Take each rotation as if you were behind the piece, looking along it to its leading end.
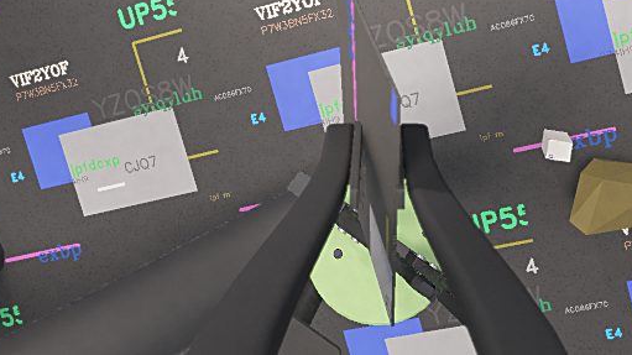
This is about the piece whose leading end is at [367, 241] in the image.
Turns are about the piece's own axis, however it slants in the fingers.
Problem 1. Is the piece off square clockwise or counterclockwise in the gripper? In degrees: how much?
counterclockwise, 16°

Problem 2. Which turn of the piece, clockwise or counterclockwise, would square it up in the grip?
clockwise
